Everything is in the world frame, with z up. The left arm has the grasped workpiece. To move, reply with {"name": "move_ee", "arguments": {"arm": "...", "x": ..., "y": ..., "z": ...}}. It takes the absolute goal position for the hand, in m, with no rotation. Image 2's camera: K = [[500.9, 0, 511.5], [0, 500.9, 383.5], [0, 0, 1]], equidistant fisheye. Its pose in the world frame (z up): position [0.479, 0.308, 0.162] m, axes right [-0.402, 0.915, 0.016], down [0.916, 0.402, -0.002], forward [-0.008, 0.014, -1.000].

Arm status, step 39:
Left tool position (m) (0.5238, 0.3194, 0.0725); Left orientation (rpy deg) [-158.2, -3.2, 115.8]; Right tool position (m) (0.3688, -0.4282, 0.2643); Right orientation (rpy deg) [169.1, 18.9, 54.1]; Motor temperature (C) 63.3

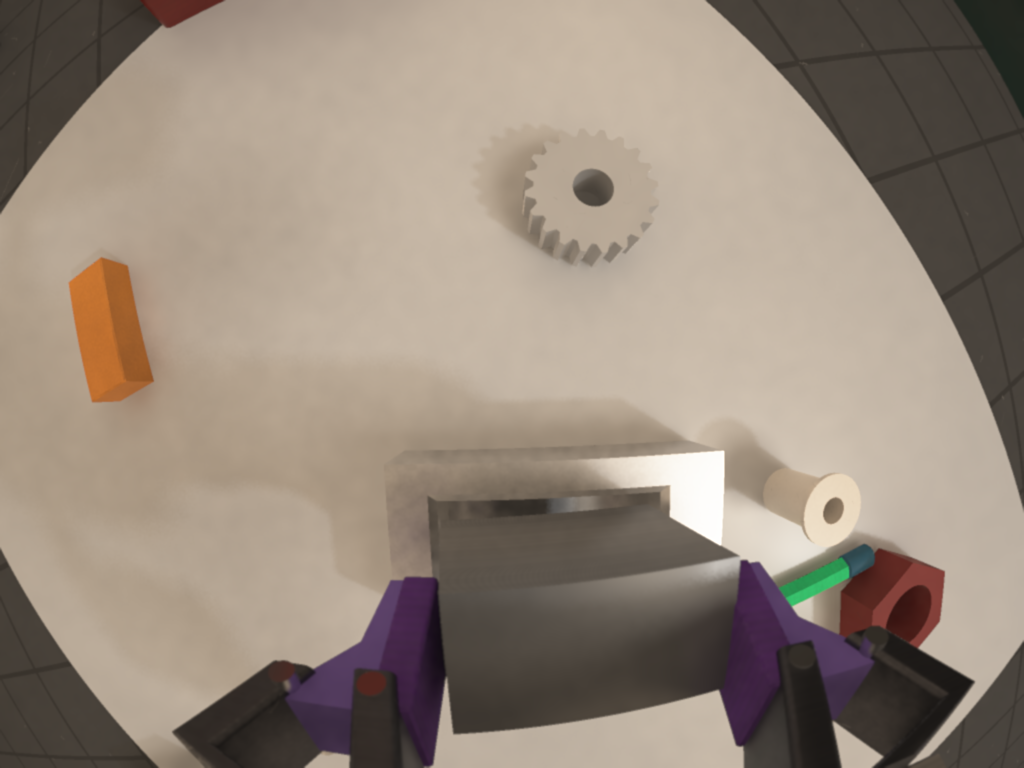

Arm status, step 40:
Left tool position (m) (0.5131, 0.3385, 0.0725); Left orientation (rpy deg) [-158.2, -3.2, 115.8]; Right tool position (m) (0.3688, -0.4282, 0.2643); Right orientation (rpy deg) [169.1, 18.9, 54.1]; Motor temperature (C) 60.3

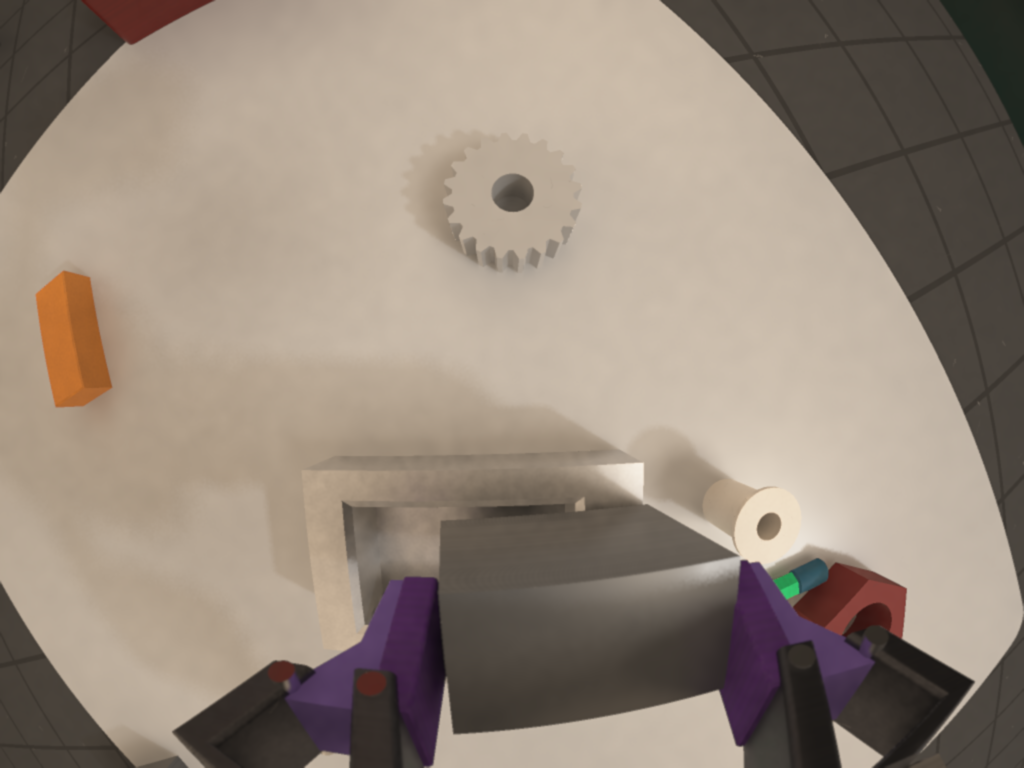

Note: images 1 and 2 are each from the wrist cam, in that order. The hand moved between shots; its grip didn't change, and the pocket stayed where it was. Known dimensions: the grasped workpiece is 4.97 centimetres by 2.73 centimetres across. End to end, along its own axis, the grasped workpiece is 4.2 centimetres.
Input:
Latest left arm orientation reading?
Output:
[-158.2, -3.2, 115.8]
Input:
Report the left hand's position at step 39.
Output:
(0.5238, 0.3194, 0.0725)
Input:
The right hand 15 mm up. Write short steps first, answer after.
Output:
Now at (0.3688, -0.4282, 0.2643)
Move by (0.0000, 0.0000, 0.0150)
x: 0.3688 + 0.0000 = 0.3688
y: -0.4282 + 0.0000 = -0.4282
z: 0.2643 + 0.0150 = 0.2793
=> {"name": "move_ee", "arguments": {"arm": "right", "x": 0.3688, "y": -0.4282, "z": 0.2793}}
